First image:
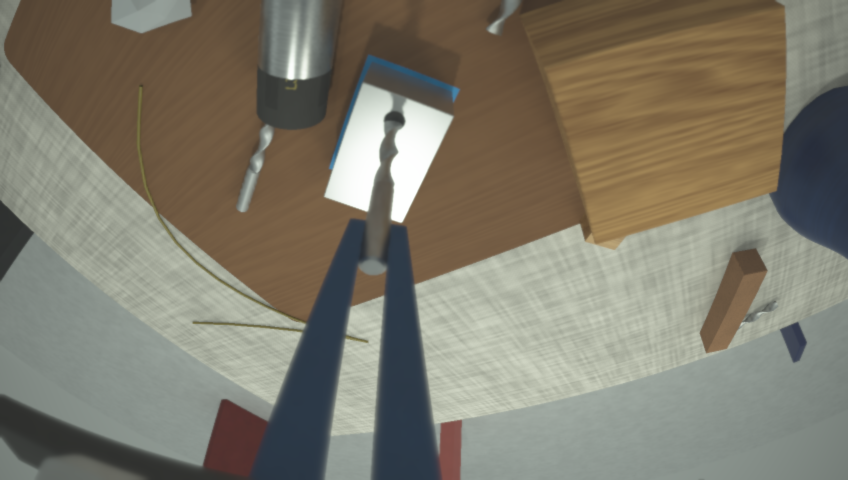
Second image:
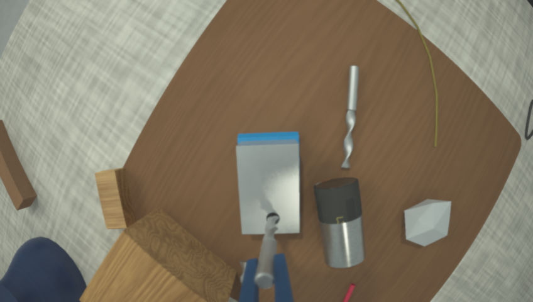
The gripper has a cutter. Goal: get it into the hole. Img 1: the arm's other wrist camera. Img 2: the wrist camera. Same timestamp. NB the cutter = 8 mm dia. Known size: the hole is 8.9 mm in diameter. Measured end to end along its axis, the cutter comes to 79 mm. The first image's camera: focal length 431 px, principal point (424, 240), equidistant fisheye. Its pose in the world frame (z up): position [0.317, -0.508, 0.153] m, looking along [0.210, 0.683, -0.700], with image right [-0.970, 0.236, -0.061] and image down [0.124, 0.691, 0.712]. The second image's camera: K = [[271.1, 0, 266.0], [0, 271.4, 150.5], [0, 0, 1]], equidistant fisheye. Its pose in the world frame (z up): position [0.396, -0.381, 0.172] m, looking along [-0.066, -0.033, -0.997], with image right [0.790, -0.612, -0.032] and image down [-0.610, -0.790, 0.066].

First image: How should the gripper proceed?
Tilt the cutter's back end 3.9 degrees toward the viewer, pivoting on its leading end. Move the cutter 0.9 mm toward the viewer. Then push it straight in.
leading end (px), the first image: (393, 124)
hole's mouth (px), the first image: (394, 121)
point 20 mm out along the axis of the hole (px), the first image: (389, 143)
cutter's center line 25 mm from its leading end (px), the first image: (388, 158)
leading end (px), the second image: (272, 218)
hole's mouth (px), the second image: (272, 218)
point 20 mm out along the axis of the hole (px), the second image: (272, 231)
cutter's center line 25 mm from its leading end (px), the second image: (271, 232)
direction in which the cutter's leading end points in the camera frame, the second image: [0.07, -0.09, 0.99]
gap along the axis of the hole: 1.8 mm
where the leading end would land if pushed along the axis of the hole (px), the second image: (272, 217)
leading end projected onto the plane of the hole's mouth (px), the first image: (393, 122)
